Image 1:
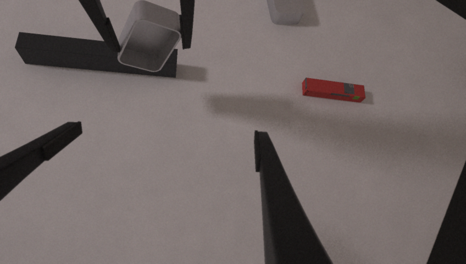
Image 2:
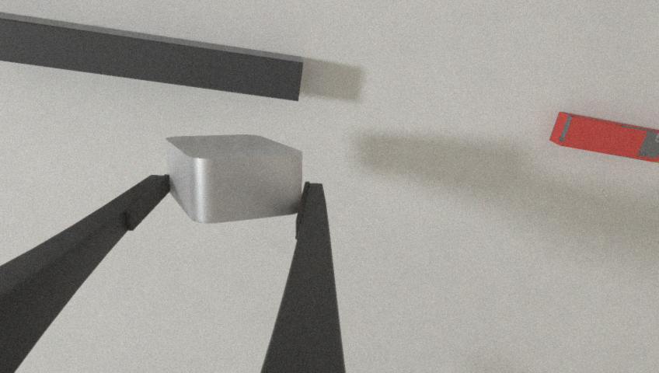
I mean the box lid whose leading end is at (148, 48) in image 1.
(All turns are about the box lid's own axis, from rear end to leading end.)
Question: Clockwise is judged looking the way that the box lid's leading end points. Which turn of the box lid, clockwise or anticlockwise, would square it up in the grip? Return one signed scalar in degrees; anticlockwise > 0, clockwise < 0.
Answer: -29.0
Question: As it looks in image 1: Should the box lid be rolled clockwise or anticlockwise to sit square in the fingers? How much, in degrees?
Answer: anticlockwise, 29.0°
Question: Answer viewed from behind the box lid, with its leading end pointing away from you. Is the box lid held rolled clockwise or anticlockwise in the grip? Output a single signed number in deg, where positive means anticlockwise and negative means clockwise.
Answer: 29.0
